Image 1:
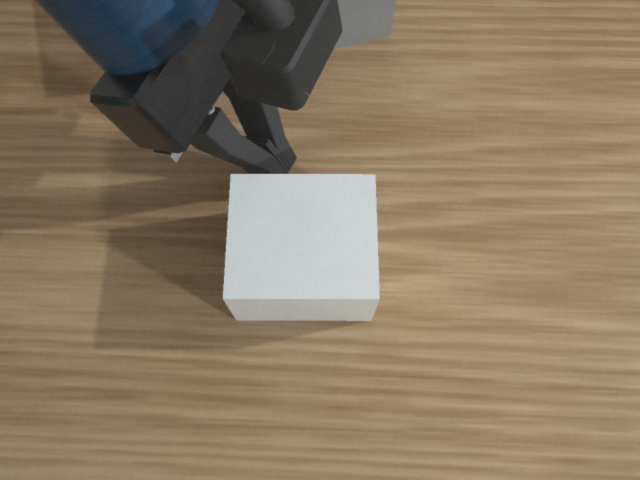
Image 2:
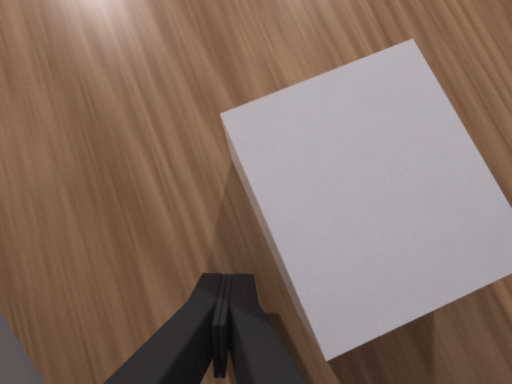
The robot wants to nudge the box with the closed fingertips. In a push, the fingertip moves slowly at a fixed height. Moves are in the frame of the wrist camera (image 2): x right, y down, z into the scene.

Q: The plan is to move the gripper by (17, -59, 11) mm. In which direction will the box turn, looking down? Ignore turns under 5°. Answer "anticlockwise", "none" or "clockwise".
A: clockwise

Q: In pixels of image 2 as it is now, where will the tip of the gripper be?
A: (267, 153)

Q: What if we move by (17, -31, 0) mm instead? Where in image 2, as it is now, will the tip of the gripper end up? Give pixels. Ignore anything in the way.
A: (270, 218)
